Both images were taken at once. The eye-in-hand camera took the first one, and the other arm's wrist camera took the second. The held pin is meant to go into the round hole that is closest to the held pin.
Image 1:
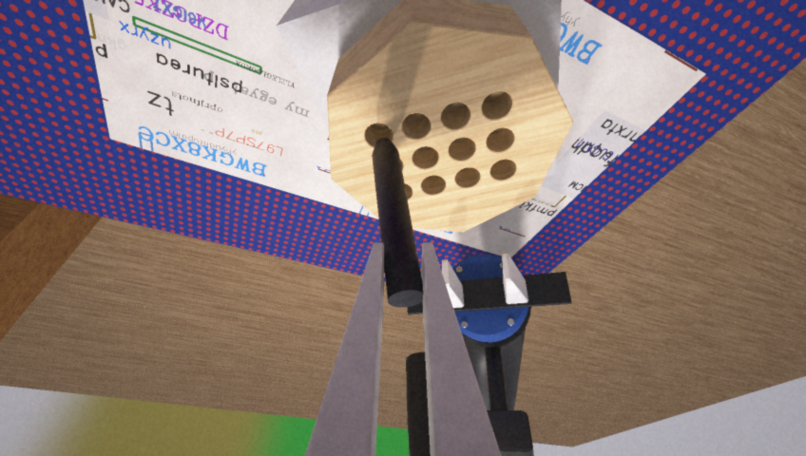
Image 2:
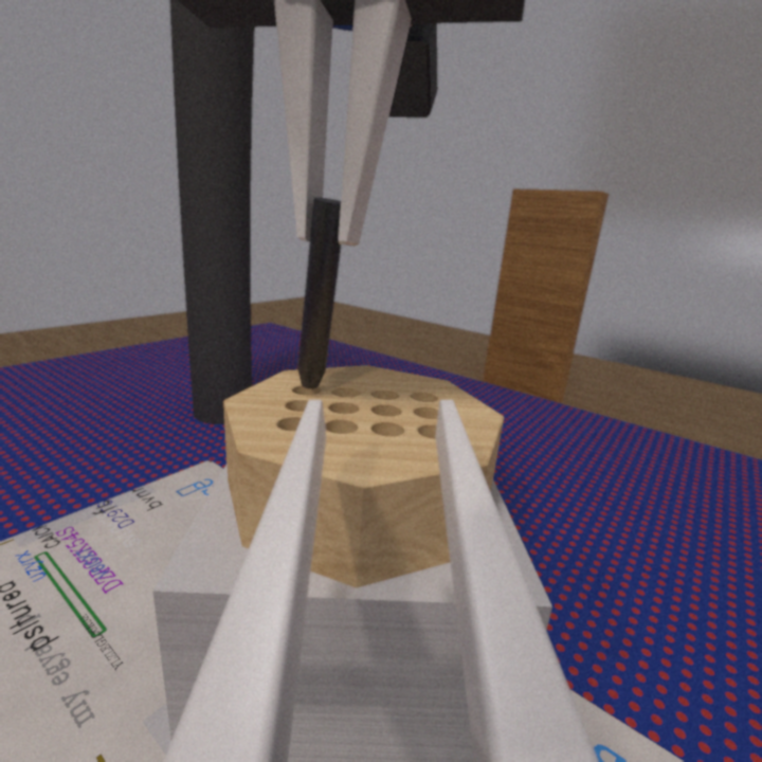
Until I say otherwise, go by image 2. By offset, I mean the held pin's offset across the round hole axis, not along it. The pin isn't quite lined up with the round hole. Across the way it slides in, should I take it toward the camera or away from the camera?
away
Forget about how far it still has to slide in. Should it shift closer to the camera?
No
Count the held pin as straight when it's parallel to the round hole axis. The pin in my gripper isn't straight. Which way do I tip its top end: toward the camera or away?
Away from the camera.
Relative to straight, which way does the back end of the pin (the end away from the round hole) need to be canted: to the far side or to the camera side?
Far side
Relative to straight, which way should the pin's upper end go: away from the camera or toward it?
Its upper end should go away from the camera.
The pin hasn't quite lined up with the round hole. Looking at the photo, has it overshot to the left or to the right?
It has overshot to the right.
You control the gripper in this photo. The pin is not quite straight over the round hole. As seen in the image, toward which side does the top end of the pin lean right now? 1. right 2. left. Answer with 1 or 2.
1
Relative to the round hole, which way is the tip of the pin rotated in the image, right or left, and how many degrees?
Left, 4 degrees
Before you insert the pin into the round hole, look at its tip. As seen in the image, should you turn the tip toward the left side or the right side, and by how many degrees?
The right side, 4 degrees
